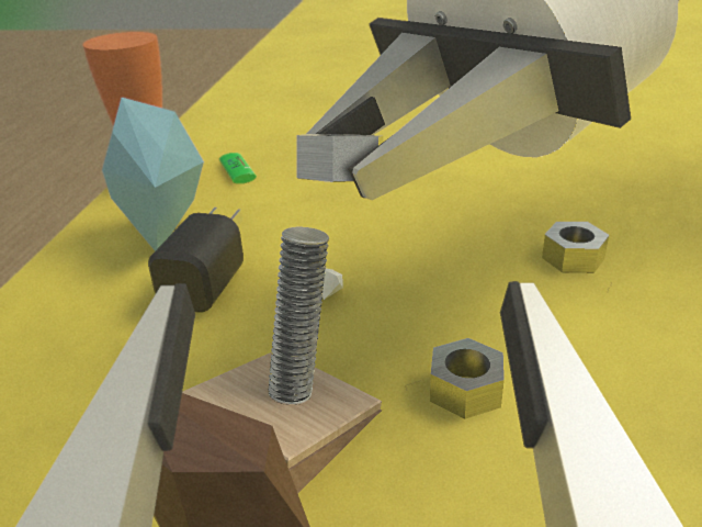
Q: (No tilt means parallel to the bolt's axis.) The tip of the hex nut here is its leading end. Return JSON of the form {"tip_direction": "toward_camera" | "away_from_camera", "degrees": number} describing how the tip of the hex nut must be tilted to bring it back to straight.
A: {"tip_direction": "away_from_camera", "degrees": 8}

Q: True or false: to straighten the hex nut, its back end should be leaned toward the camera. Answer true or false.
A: true

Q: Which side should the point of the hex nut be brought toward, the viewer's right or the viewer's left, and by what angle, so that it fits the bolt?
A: The viewer's left, 6°

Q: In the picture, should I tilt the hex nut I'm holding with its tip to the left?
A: Yes

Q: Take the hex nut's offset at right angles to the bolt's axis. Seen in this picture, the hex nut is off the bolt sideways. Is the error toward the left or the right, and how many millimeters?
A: Toward the right, 9 mm

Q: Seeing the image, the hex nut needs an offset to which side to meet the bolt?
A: The left

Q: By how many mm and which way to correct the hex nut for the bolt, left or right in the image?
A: 9 mm left

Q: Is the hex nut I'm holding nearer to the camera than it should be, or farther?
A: It's farther than it should be.

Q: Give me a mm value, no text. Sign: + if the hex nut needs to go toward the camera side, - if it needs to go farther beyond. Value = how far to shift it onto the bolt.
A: 6
